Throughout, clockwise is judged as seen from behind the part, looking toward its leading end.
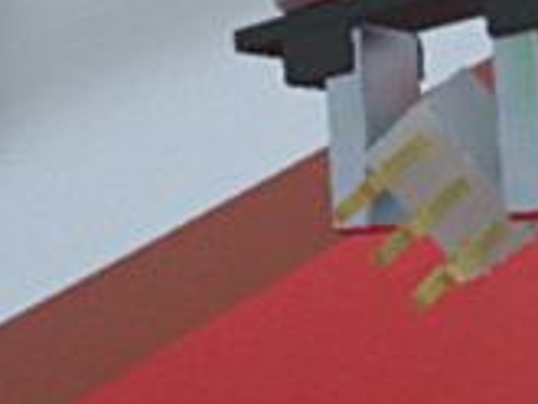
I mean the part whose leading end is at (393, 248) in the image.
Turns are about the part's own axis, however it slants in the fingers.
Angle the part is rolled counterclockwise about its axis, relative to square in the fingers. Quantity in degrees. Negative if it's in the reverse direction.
-25
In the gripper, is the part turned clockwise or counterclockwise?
clockwise
